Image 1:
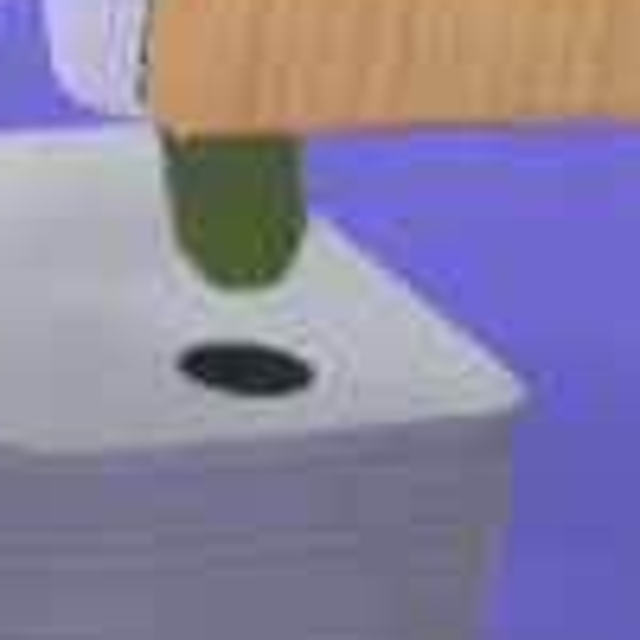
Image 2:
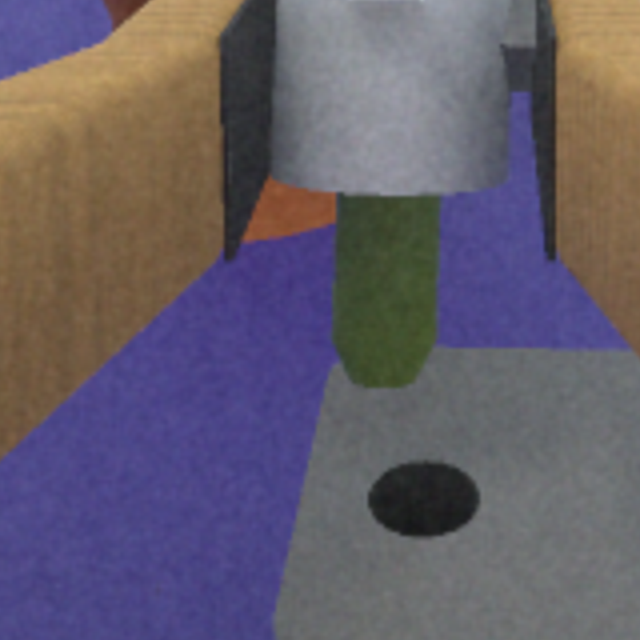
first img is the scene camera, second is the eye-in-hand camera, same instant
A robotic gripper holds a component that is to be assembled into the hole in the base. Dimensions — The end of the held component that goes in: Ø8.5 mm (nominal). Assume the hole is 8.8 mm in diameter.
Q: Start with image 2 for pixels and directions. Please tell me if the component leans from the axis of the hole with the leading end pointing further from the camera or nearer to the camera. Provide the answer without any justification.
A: nearer

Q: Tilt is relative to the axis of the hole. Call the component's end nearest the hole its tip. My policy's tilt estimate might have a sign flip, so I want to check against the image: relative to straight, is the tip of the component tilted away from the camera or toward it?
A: The tip is tilted toward the camera.

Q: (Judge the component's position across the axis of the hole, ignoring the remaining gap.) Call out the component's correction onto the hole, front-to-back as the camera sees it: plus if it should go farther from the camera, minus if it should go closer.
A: -2.9 mm

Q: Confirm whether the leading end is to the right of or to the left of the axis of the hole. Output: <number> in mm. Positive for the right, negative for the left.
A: -3.3

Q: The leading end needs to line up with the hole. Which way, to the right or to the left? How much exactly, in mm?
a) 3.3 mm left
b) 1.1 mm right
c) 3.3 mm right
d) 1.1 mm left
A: c
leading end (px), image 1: (248, 271)
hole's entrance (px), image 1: (245, 368)
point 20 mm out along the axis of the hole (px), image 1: (283, 71)
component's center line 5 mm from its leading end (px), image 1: (237, 199)
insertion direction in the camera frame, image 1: [-0.10, 0.88, 0.46]
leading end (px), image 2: (382, 377)
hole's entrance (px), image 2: (424, 497)
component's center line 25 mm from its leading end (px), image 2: (394, 57)
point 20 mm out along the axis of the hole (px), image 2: (426, 255)
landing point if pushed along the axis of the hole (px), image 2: (382, 474)
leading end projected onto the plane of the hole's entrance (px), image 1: (232, 394)
